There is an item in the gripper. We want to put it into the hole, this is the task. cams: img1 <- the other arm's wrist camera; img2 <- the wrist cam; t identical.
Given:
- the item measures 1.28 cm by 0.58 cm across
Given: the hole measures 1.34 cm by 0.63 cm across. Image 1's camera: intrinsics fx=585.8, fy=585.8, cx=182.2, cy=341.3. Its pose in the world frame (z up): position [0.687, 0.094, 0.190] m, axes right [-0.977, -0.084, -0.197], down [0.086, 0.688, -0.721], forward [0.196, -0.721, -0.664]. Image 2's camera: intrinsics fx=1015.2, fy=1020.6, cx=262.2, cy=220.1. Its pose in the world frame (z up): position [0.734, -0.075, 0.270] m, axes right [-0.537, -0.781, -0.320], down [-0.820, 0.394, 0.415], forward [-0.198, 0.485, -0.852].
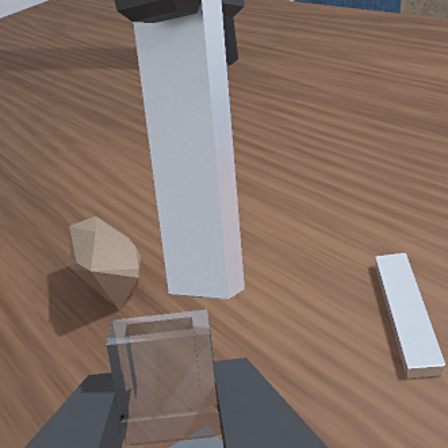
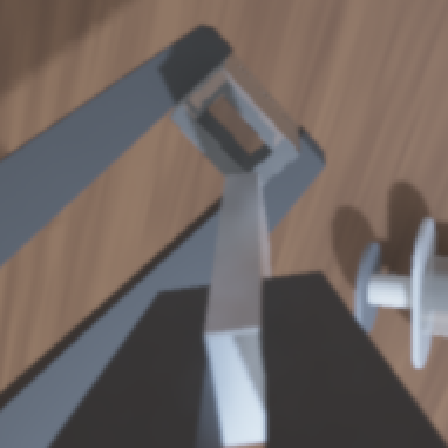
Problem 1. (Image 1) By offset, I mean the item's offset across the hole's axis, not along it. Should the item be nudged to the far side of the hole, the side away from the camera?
Yes
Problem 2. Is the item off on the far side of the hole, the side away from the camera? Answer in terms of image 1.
No
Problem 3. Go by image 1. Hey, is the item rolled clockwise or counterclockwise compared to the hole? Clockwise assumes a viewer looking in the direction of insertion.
clockwise
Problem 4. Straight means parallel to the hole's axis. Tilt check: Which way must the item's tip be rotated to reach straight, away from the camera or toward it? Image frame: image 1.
The tip must be rotated 2° away from the camera.
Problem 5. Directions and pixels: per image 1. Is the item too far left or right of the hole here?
right
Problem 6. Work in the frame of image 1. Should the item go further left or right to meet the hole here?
left
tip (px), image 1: (206, 293)
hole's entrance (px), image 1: (159, 326)
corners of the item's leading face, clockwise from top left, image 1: (169, 295), (185, 286), (244, 290), (229, 300)
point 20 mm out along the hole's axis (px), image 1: (144, 226)
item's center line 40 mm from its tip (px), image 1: (180, 52)
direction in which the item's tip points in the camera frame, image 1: [0.12, 0.92, 0.37]
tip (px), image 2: (247, 209)
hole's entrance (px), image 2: (234, 135)
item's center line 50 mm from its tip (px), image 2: (243, 319)
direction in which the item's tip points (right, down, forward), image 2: [0.00, -0.28, 0.96]
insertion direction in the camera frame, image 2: [0.03, -0.30, 0.95]
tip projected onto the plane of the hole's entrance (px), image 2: (249, 196)
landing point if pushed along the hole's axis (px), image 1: (210, 331)
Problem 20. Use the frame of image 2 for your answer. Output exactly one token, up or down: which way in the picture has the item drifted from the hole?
down
